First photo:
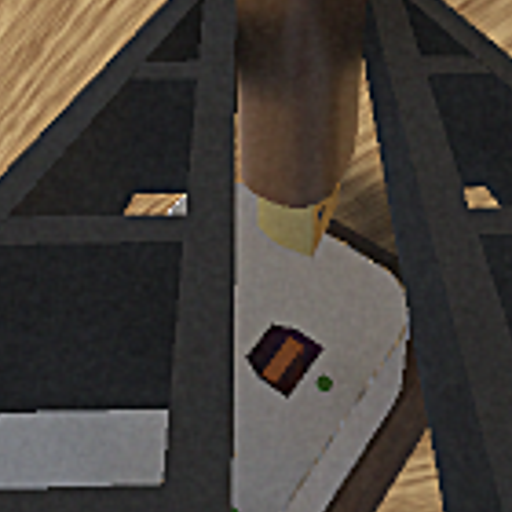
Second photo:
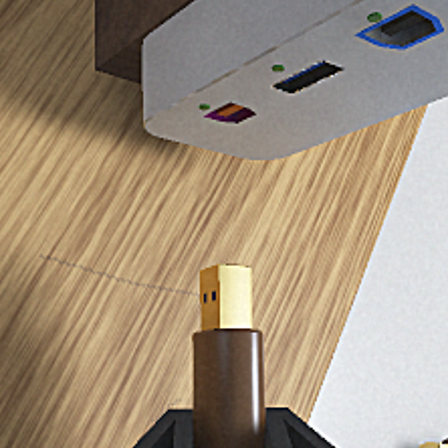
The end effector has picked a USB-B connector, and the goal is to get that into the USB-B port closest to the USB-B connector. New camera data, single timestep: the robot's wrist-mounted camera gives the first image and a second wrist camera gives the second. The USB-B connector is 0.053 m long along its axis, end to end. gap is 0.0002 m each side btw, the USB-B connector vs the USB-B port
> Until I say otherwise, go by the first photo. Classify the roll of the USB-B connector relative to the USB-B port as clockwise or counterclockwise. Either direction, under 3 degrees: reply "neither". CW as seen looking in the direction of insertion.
Counterclockwise

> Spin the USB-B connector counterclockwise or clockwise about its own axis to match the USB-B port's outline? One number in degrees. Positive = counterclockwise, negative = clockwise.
-11

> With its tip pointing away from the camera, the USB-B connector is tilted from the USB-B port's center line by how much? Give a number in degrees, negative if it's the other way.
0
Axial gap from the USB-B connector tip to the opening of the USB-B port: 29.8 mm
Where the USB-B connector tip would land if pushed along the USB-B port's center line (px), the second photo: (224, 114)

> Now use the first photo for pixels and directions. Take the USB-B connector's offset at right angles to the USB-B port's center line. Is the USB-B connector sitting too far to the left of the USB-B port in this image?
No

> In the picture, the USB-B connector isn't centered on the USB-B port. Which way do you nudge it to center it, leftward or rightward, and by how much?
Leftward, 1.4 mm
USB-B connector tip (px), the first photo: (296, 220)
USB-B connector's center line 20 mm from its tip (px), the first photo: (299, 108)
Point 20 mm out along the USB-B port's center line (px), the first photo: (283, 268)
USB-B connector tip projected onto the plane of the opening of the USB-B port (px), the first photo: (293, 356)
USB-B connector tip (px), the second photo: (226, 267)
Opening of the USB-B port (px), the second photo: (231, 114)
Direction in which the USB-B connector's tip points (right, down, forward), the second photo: [-0.01, -1.00, 0.09]
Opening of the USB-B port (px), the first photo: (282, 356)

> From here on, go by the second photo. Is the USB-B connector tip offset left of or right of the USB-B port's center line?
Left
